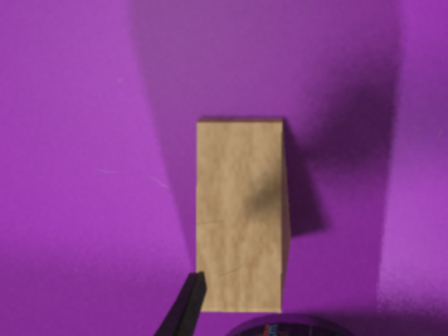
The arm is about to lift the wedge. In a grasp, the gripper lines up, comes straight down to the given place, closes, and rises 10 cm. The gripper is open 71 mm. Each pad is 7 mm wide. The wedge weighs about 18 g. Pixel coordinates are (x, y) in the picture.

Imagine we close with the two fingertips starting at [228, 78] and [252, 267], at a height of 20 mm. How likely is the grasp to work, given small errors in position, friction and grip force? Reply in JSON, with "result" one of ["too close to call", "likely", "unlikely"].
{"result": "unlikely"}
